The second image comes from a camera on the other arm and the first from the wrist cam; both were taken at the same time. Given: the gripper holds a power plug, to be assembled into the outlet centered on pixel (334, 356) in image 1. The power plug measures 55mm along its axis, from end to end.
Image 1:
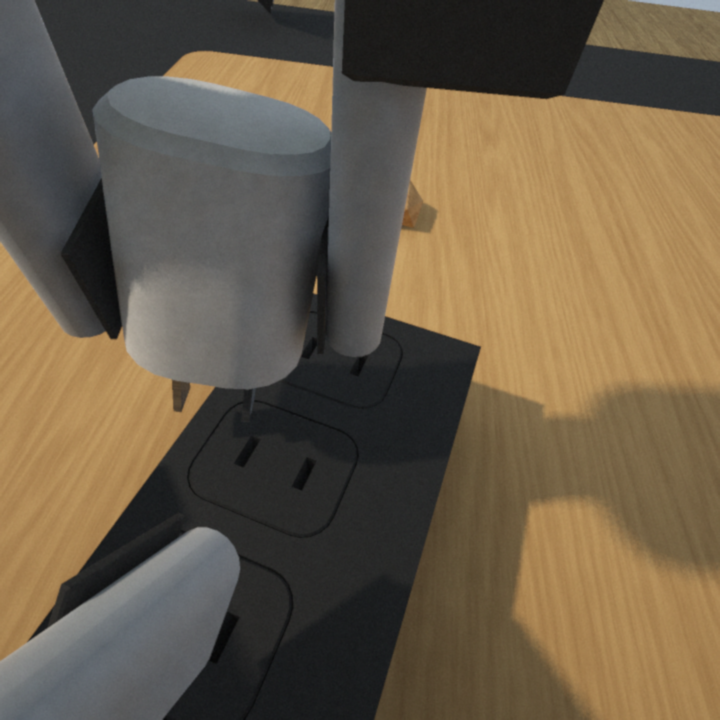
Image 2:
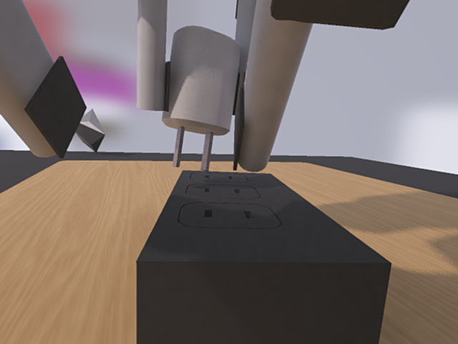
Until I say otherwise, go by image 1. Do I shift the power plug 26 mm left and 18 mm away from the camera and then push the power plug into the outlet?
Not yet. That move goes the wrong way. Tilt the power plug's upper end 9° left and 5° toward the camera, pivoting on its tip. Turn it 19° clockwise, as seen from its upper end. Move the power plug 26 mm right and 18 mm away from the camera. Then guide it straight in.
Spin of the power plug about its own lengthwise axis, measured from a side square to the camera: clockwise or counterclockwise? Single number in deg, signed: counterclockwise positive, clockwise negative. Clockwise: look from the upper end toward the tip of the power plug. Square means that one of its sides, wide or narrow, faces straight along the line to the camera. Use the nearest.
-11
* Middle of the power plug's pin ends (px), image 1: [215, 405]
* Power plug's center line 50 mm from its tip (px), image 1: [224, 152]
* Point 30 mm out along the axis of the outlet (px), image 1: [340, 255]
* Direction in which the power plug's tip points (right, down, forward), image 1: [-0.22, 0.71, 0.67]
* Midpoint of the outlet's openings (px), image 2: [219, 177]
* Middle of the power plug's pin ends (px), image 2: [190, 169]
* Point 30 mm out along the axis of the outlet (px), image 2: [221, 120]
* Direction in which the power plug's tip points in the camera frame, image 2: [-0.14, 0.99, 0.00]
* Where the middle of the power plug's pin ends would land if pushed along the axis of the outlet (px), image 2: [189, 188]
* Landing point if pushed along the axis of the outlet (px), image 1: [221, 428]
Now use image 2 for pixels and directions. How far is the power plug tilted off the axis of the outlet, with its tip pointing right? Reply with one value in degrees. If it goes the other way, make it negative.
-6
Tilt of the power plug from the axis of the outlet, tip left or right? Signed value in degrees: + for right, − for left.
-6
